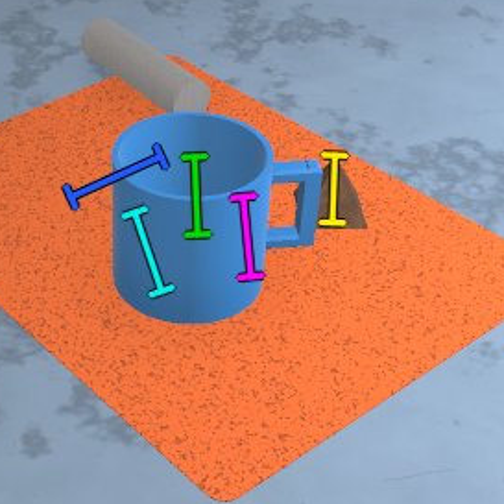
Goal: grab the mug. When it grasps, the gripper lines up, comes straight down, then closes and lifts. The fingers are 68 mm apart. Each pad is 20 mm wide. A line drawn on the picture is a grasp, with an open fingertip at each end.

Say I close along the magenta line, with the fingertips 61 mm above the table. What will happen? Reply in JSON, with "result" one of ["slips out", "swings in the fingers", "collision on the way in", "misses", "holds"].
{"result": "holds"}
